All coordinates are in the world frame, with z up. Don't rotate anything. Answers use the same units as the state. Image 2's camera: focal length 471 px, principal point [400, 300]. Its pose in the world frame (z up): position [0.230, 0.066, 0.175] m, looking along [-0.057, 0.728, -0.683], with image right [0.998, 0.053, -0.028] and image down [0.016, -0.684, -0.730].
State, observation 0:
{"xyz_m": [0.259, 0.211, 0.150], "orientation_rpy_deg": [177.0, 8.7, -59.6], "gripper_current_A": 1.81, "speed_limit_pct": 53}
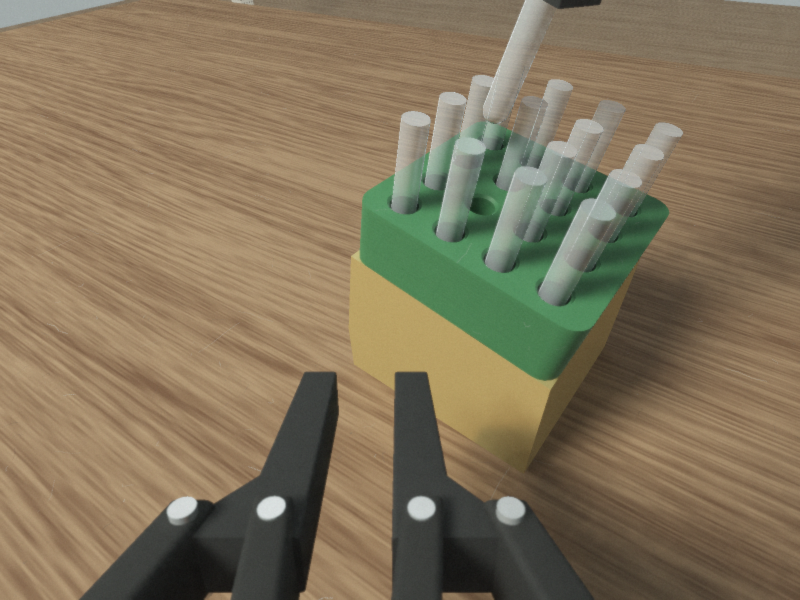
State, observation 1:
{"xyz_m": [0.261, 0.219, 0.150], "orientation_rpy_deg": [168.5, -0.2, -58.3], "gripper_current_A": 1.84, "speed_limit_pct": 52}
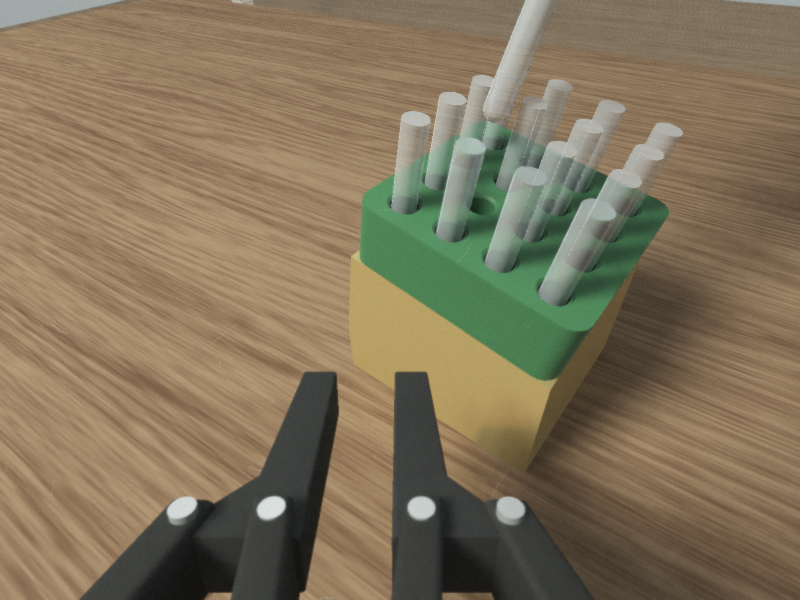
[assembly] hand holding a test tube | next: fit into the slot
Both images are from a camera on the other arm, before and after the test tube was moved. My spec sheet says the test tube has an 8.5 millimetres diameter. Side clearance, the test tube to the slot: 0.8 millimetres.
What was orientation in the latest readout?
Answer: [168.5, -0.2, -58.3]

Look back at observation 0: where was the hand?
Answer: [0.259, 0.211, 0.150]
